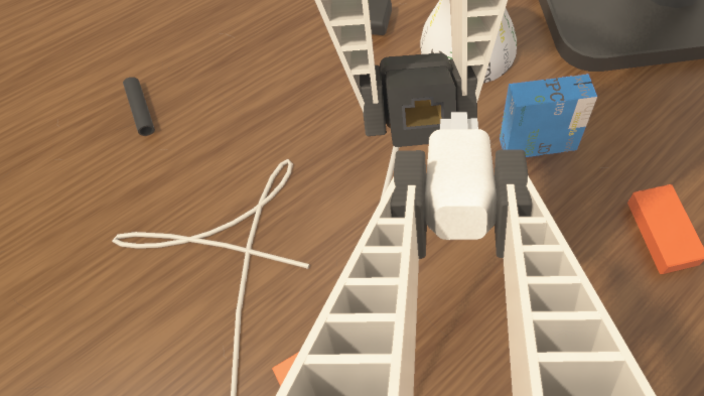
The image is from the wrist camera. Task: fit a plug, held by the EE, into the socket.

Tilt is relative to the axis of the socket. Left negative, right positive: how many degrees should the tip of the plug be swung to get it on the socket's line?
-8.2°

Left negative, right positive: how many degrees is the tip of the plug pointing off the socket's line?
8.2°

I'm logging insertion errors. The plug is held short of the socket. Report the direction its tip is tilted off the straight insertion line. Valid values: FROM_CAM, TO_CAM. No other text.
FROM_CAM

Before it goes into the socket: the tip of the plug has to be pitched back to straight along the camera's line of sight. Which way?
Toward the lens

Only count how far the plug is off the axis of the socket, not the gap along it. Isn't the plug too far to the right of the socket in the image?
Yes
